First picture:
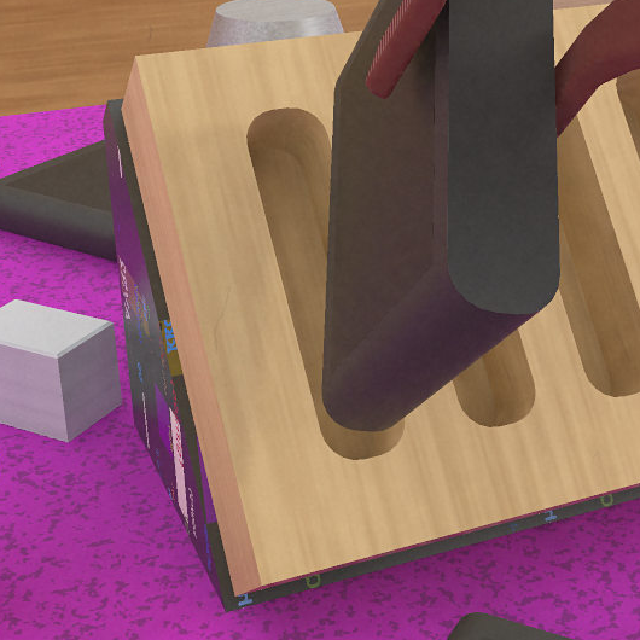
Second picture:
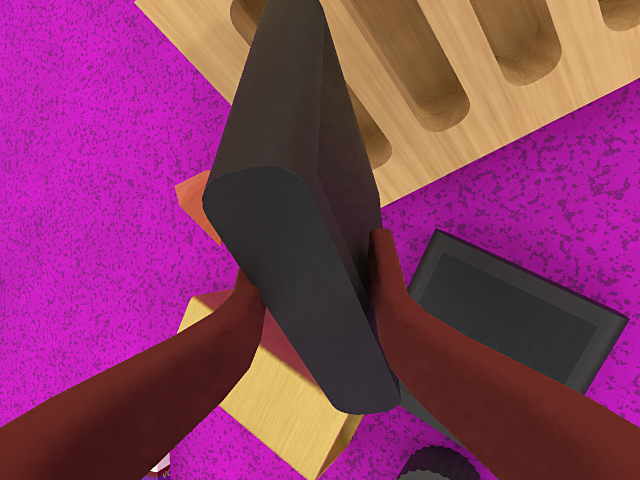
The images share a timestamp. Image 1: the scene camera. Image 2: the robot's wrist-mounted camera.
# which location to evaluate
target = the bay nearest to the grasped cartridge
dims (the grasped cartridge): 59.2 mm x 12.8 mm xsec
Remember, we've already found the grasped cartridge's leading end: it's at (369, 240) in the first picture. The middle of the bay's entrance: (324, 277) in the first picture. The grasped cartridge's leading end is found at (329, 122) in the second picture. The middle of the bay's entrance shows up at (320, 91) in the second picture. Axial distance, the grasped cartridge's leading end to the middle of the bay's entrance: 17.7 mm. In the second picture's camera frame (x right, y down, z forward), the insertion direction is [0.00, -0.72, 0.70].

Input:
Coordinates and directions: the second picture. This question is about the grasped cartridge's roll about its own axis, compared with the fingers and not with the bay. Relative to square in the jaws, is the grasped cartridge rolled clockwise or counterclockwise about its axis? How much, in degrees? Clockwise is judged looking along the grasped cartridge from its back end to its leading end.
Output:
counterclockwise, 18°
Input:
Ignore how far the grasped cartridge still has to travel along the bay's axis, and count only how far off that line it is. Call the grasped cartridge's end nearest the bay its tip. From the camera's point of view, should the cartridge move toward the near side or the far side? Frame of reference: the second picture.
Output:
Toward the far side.
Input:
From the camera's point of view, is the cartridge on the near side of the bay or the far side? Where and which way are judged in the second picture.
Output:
The near side.
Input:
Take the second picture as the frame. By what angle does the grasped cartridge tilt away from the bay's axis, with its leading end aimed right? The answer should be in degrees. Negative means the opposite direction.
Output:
1
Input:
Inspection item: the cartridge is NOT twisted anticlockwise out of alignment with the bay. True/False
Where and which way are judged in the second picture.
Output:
True
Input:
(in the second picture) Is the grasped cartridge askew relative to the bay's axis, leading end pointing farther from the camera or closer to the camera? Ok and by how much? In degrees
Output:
farther, 1°
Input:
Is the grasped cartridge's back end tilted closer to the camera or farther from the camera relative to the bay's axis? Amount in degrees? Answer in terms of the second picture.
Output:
closer, 1°
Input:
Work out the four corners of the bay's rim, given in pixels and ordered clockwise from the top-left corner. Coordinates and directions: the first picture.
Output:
(239, 114), (319, 103), (413, 447), (329, 467)
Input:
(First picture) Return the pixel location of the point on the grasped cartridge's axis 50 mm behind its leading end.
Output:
(480, 92)
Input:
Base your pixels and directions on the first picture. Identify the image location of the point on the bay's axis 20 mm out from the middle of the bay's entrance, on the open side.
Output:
(357, 237)
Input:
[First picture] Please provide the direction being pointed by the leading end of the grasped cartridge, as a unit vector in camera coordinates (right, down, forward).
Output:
[-0.29, 0.34, 0.90]
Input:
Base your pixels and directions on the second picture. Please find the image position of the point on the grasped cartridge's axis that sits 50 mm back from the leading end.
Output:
(325, 288)
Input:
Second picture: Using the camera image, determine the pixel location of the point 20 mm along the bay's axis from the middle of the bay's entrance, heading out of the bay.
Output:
(320, 133)
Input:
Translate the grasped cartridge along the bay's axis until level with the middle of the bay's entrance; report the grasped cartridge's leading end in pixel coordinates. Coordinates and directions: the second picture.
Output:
(328, 86)
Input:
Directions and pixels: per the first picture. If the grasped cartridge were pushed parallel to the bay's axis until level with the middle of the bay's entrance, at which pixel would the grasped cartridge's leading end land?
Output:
(338, 274)
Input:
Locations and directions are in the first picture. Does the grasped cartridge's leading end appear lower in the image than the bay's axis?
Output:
no
